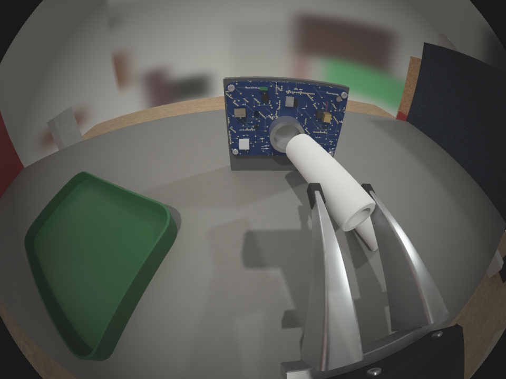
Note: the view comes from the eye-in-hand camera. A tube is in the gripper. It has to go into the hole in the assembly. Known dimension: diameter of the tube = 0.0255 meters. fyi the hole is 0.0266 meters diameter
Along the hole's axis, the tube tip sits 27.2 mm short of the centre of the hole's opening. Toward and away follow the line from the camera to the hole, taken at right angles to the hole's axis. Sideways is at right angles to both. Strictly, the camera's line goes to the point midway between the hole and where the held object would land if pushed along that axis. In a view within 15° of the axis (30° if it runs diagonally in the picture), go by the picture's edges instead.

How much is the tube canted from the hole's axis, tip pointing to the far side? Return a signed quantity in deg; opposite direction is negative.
-8
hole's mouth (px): x=287, y=137
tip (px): x=299, y=147
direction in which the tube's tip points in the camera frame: [-0.30, -0.66, 0.69]
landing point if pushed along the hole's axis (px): x=293, y=133
